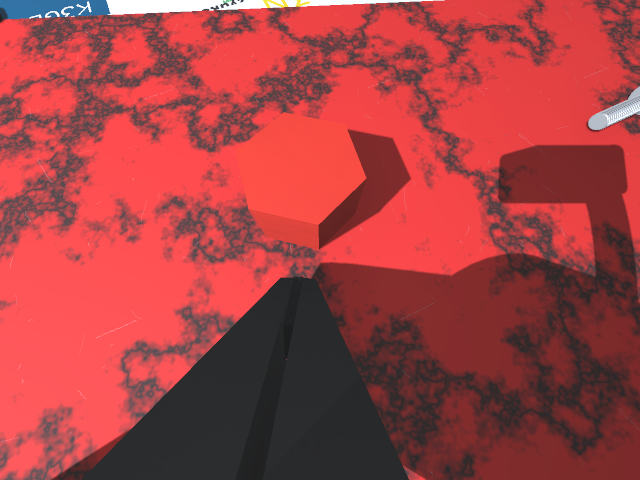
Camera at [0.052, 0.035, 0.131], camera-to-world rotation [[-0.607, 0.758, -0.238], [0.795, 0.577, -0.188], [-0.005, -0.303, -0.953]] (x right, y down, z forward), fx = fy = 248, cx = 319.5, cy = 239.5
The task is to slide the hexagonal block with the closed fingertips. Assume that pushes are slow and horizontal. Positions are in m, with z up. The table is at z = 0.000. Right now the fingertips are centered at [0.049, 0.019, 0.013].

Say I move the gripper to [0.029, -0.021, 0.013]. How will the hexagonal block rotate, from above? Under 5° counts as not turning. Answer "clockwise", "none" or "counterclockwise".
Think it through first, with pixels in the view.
The push goes from [298, 291] to [261, 213].
In the view, it goes mostly up.
The center of mass is at [302, 185]. Projected to the push's height, it's at [303, 191].
The push's line passes left of the center of mass.
Pushing up, left of the center of mass, turns it clockwise.
Answer: clockwise

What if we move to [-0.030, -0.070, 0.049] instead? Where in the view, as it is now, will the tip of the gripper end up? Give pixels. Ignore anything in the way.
[249, 33]

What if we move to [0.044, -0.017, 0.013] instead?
[248, 238]

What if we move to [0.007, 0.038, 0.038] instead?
[395, 230]

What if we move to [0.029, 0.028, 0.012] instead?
[338, 271]

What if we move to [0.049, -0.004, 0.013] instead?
[261, 261]
